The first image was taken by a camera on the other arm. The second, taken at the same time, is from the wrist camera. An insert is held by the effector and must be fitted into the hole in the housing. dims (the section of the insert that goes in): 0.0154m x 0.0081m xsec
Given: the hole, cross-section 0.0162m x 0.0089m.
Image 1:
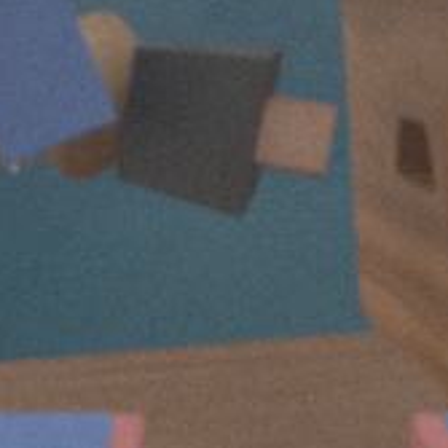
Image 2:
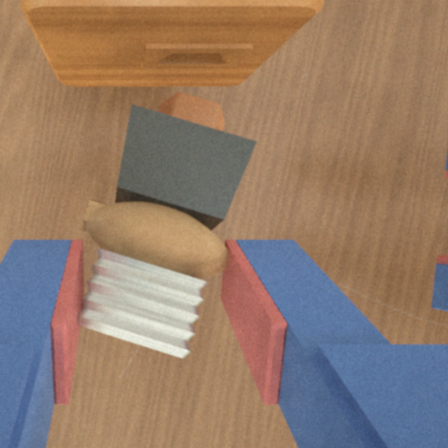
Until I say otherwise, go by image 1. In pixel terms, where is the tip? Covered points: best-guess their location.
[330, 140]
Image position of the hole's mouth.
[413, 152]
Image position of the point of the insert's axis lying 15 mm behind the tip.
[219, 120]
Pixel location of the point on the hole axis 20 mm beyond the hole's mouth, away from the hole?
[267, 170]
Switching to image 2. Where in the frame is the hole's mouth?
[193, 58]
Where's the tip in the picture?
[195, 105]
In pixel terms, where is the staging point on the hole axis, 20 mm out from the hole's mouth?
[193, 145]
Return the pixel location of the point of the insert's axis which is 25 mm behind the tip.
[166, 208]
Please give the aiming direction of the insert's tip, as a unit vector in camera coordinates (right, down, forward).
[0.29, -0.92, 0.25]
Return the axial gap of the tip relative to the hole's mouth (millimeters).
11 mm
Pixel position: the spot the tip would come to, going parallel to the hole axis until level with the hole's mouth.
[195, 55]
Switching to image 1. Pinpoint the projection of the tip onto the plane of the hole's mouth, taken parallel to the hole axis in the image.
[412, 130]
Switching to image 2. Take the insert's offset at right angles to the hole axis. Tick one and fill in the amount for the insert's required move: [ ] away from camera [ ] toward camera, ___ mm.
Away from camera, 3 mm
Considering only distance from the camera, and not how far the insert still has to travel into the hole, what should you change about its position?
Move it farther from the camera
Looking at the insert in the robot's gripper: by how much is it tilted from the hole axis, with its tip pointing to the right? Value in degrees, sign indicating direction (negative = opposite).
14
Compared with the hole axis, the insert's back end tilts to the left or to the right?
left
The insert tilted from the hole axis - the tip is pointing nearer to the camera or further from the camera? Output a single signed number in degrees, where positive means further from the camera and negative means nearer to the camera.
18
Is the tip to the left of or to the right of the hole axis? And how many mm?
right, 1 mm
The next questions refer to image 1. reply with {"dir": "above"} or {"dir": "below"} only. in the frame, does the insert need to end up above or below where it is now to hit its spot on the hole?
{"dir": "below"}
